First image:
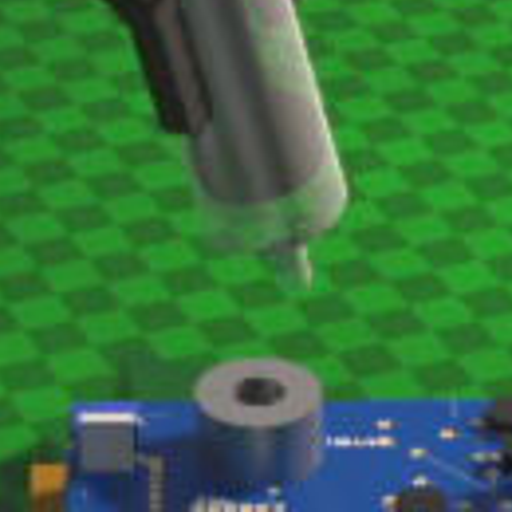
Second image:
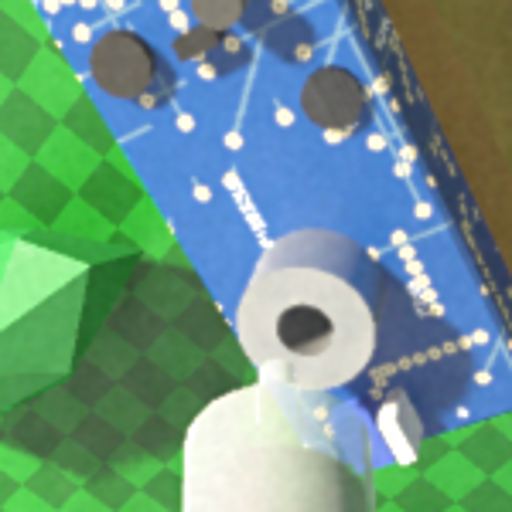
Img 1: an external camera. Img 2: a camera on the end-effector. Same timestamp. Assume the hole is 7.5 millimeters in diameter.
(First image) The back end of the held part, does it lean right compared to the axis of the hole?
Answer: no

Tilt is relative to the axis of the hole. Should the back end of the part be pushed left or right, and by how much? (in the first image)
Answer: Right, 15°

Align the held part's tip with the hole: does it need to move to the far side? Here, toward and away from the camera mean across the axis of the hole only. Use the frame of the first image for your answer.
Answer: yes

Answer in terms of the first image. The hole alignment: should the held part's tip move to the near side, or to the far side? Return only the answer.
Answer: far side

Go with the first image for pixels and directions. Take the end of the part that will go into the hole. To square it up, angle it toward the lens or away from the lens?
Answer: Toward the lens
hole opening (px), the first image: x=258, y=391
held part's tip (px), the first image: x=297, y=281
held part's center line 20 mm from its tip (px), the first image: x=261, y=164
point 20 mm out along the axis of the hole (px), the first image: x=260, y=265
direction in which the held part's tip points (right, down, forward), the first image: [0.22, 0.87, 0.44]
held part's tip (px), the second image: x=277, y=372
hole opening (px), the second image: x=305, y=330
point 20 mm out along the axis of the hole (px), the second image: x=271, y=419
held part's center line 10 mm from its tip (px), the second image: x=278, y=436
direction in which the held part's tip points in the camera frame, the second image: [-0.02, -0.79, 0.61]
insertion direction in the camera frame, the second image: [0.20, -0.66, 0.73]
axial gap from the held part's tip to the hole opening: 19.6 mm
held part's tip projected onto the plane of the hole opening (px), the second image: x=310, y=287
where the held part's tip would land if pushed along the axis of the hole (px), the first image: x=295, y=405

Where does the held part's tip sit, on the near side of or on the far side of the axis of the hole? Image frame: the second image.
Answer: near side

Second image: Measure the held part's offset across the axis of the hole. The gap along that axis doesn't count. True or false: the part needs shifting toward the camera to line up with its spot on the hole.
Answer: False
